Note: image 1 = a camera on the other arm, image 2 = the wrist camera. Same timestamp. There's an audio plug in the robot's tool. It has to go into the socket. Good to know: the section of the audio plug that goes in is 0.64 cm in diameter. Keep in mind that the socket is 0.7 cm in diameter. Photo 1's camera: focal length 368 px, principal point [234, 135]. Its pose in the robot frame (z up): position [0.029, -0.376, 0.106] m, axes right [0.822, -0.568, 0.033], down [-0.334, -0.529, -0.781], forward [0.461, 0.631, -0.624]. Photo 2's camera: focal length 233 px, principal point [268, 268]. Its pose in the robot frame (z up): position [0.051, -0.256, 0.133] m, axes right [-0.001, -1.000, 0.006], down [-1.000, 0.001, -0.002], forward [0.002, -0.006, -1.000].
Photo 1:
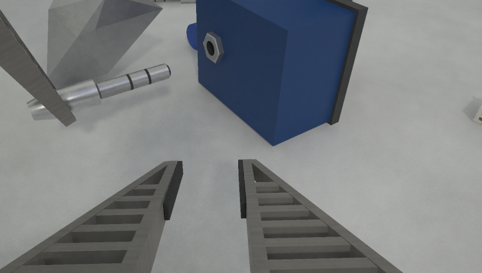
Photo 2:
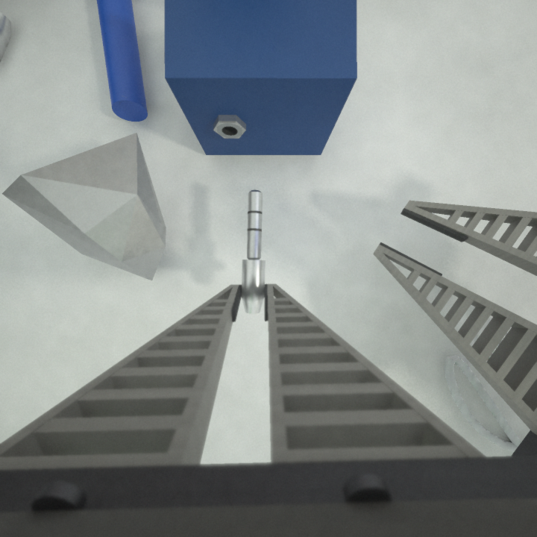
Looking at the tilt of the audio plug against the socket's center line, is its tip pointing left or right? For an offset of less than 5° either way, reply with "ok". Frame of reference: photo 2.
ok
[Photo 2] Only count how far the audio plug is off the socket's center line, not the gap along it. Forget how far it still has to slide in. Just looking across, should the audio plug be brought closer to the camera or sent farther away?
farther away
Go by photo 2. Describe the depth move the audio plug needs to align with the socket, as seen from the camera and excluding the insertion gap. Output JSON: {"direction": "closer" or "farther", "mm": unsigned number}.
{"direction": "farther", "mm": 2.8}
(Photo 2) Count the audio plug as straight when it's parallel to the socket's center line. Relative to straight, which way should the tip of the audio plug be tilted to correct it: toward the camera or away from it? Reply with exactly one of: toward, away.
away
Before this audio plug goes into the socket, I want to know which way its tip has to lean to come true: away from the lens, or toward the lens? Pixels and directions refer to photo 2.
Away from the lens
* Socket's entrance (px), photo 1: [210, 48]
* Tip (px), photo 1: [168, 70]
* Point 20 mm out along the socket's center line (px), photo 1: [172, 58]
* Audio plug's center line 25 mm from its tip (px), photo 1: [109, 88]
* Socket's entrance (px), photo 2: [229, 131]
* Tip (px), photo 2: [255, 191]
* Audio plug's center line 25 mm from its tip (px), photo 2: [254, 248]
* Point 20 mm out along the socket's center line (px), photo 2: [229, 175]
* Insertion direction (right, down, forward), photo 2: [0.00, -1.00, 0.00]
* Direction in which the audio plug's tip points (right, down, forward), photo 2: [0.03, -1.00, -0.04]
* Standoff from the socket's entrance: 27.4 mm
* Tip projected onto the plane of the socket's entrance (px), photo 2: [255, 128]
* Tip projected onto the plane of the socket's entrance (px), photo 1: [224, 54]
